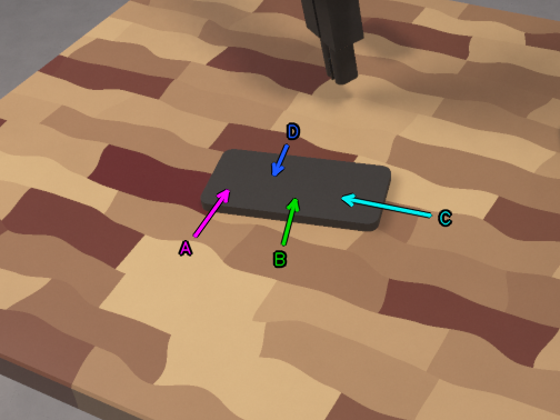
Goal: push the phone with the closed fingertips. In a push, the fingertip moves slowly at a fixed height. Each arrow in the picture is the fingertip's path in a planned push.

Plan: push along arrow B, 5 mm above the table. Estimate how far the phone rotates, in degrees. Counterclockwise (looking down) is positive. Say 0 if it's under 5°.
0
